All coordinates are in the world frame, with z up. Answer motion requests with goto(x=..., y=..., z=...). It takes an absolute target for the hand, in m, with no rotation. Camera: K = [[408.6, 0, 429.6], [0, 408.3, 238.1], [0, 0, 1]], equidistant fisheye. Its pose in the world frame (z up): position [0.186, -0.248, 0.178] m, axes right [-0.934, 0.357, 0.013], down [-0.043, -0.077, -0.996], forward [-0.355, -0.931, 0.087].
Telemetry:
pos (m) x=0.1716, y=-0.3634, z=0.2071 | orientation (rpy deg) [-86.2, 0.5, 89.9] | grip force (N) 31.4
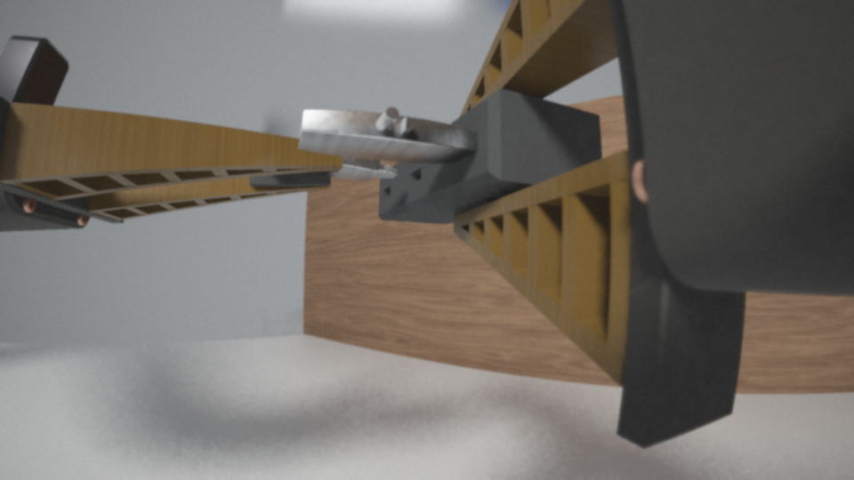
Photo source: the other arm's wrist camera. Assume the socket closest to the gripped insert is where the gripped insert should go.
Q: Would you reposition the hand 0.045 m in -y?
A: goto(x=0.1716, y=-0.4084, z=0.2071)

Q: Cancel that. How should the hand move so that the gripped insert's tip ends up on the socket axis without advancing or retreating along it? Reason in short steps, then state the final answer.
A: Now at x=0.1716, y=-0.3634, z=0.2071
Move by x=0.0000, y=0.0019, z=-0.0004
x: 0.1716 + 0.0000 = 0.1716
y: -0.3634 + 0.0019 = -0.3615
z: 0.2071 - 0.0004 = 0.2067
=> goto(x=0.1716, y=-0.3615, z=0.2067)
